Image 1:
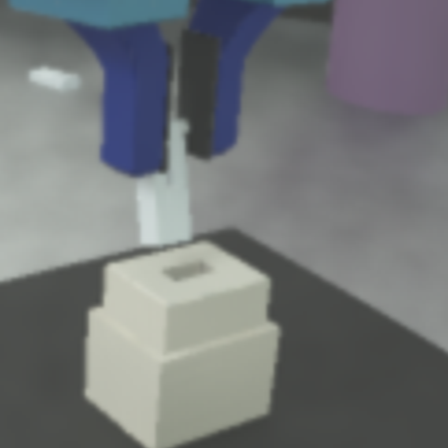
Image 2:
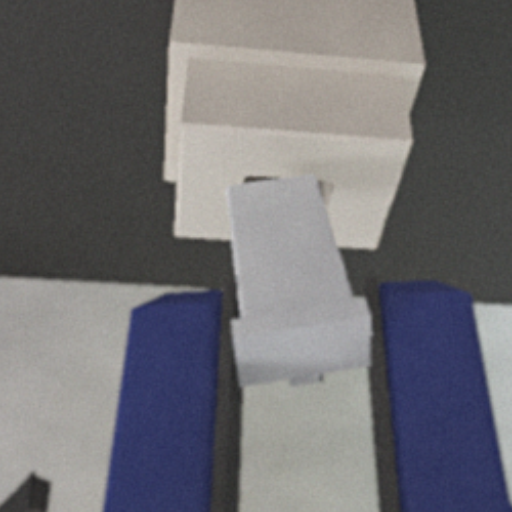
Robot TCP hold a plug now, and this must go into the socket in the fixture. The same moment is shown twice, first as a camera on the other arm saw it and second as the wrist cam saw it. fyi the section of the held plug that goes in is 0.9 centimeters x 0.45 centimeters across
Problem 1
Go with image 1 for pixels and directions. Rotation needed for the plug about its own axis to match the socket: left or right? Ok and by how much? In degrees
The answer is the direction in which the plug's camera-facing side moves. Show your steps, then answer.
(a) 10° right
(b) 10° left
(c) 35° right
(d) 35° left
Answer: Across its tip, its midline runs from x=157, y=243 to x=175, y=243
Matched to the socket, that would run from x=159, y=243 to x=174, y=243
So it's rolled about 10° right
Answer: b
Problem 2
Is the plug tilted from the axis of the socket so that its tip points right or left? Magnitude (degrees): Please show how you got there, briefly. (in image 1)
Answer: Tip at x=166, y=243
10 mm back along its center line: x=162, y=188
If it were straight, that would be at x=170, y=192
The difference has a component of 8.4 px left
At about 5.61 px/mm, that's 8.4 / 5.61 = 1.5 mm
Its back end leans asin(1.5 / 10) = 9° that way, so its tip points right
Answer: Right, 9°
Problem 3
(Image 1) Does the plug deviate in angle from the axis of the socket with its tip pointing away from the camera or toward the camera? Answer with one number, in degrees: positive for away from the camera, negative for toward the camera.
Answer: -19
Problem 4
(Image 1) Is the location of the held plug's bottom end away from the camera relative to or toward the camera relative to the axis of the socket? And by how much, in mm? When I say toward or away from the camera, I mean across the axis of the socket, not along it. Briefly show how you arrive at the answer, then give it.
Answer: Image 1: tip at x=166, y=243, socket at x=188, y=270
Image 2: tip at x=272, y=197, socket at x=286, y=193
Let g be the gap along the axis, d the offset away from image 1's camera, and s the offset to the right in image 1
s ≈ -4.3 mm
In image 1 it looks 4.6 mm out along the axis: 0.91 g + 0.42 d = 4.6
In image 2 it looks 0.4 mm out along the axis: 0.78 g - 0.43 d + 0.45 s = 0.4
Solving: g = 4.1 mm, d = 2.0 mm
Answer: Away, 2.0 mm
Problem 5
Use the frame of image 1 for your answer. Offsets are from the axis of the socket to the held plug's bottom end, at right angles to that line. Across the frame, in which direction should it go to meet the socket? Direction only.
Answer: right
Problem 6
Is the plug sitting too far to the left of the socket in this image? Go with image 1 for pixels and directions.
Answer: Yes
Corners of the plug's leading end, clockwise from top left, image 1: x=140, y=246, x=174, y=240, x=192, y=240, x=158, y=246
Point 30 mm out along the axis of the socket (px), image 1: x=201, y=113
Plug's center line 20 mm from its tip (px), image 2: x=300, y=332
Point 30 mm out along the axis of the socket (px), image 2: x=288, y=480
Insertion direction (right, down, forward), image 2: [-0.02, -0.71, 0.71]
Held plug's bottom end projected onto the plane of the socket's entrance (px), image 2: x=272, y=165
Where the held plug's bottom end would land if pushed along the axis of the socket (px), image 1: x=165, y=263
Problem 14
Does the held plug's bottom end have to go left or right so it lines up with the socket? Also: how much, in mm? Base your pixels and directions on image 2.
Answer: Right, 1.5 mm
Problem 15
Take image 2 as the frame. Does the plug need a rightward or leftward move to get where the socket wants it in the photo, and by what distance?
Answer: Rightward, 1.5 mm
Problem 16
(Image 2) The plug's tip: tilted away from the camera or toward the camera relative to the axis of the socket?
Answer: Away
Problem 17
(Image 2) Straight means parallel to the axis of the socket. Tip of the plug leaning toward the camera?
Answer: No
